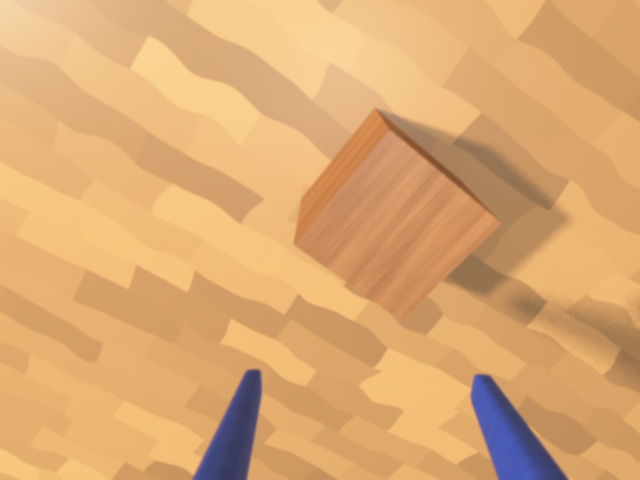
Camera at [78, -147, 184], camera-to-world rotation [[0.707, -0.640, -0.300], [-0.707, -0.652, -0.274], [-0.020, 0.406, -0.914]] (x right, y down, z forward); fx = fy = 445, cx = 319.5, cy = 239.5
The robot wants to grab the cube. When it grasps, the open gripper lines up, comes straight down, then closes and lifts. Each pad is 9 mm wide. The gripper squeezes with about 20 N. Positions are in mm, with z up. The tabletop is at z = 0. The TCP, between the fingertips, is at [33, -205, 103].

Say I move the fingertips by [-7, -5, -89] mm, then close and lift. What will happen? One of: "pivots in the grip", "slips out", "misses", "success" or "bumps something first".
bumps something first

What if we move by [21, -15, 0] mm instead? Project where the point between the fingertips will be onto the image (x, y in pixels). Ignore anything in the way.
[478, 369]

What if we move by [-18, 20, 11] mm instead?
[242, 416]

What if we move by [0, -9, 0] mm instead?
[393, 405]
